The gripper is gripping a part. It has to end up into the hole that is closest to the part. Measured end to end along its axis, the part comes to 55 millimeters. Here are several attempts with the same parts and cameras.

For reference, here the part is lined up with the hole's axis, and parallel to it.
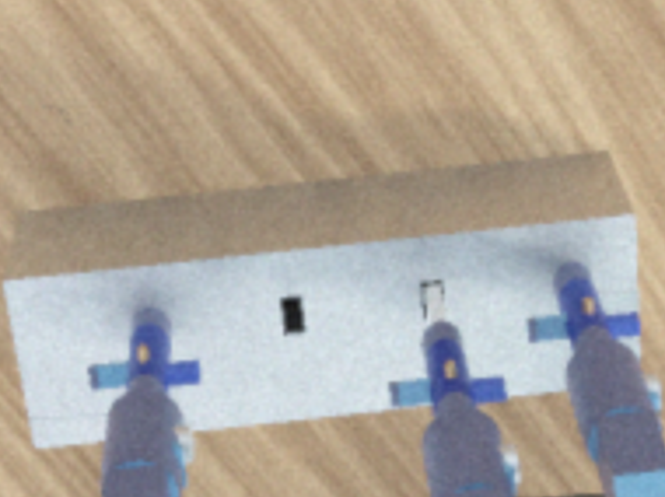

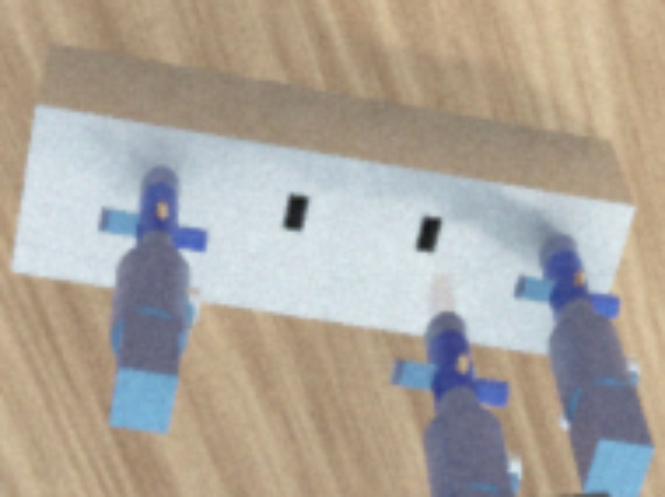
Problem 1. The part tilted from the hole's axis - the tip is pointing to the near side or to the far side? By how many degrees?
0.4 degrees to the far side

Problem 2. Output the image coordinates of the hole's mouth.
[428, 234]

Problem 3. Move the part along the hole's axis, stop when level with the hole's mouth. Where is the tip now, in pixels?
[428, 234]
